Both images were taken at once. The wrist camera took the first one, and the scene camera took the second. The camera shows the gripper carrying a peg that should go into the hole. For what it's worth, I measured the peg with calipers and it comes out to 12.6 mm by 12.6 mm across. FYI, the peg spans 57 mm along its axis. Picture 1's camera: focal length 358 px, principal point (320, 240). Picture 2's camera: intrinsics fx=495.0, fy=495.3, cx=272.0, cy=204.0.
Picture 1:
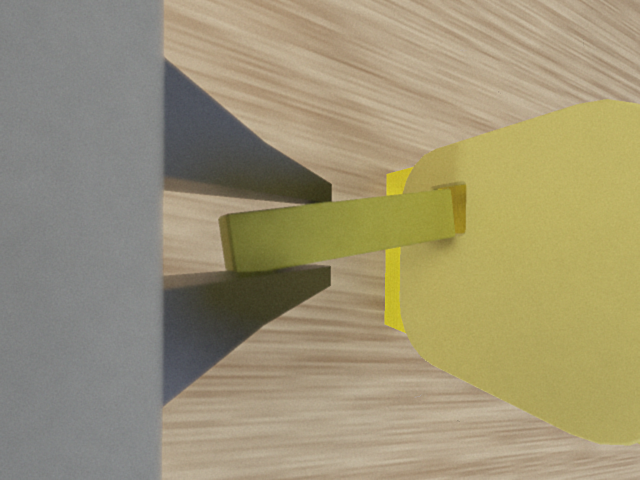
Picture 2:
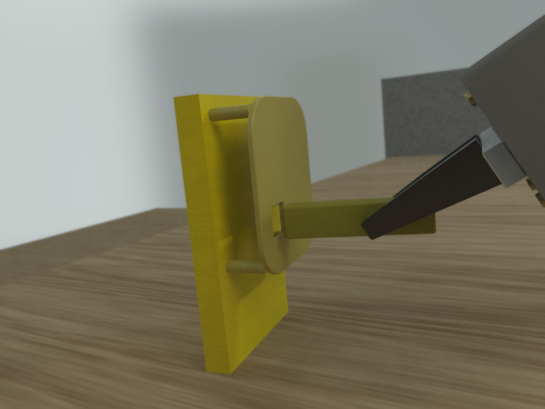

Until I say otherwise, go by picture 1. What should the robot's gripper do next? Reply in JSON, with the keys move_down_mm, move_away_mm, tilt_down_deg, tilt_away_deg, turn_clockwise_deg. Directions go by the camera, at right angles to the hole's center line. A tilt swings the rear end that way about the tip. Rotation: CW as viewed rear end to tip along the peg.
{"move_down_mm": -1.2, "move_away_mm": 0.0, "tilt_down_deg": -8, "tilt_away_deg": 1, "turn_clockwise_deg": 0}

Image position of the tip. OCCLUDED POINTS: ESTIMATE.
(437, 213)

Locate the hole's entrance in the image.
(446, 209)

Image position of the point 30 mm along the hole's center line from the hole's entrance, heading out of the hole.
(349, 205)

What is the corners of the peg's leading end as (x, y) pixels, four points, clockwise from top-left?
(421, 195), (450, 190), (455, 234), (426, 234)

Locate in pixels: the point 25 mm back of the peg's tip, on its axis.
(357, 225)

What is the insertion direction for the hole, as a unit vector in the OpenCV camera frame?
[0.92, 0.00, 0.39]

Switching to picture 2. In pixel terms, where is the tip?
(286, 220)

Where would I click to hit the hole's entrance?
(279, 221)

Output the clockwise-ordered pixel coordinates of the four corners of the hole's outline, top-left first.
(271, 208), (283, 202), (286, 232), (274, 240)

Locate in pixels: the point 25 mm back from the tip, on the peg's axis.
(348, 217)

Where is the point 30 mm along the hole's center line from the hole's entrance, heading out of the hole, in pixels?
(352, 220)

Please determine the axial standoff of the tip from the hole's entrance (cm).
0.28 cm

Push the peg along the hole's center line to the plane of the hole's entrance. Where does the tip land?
(280, 220)

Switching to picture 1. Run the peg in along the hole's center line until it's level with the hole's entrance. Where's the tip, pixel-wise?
(445, 214)

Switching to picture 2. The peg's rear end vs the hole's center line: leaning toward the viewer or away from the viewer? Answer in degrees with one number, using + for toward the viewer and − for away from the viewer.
-8.3

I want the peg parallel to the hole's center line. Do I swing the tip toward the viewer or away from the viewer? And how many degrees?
Away, 8.3°

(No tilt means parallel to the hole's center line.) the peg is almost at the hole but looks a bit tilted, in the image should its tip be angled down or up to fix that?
its tip should be angled up.
